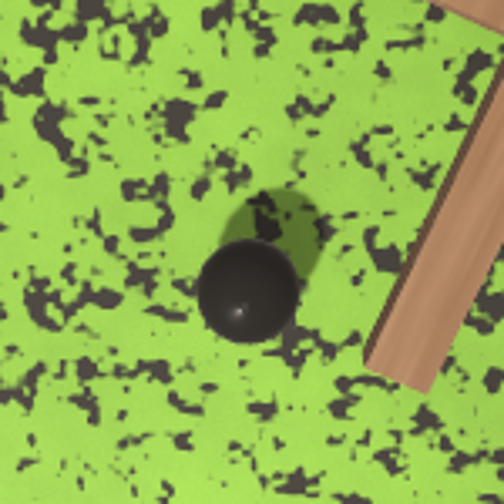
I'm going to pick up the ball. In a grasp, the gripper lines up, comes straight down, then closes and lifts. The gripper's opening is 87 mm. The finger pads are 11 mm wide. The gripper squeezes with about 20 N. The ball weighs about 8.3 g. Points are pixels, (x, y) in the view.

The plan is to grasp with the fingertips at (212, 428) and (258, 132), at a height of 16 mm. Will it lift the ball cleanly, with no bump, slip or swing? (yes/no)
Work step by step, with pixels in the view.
Way in: clear.
The fingers overlap it by 13 mm from their tips.
Width at the pads: 29 mm
Once gripped, the pads press on it about 10° from head-on.
Weight: about 8.3 g
Center of mass: (248, 290), 4 mm horizontally from the middle of where it's gripped
The pads can hold that.
Answer: yes
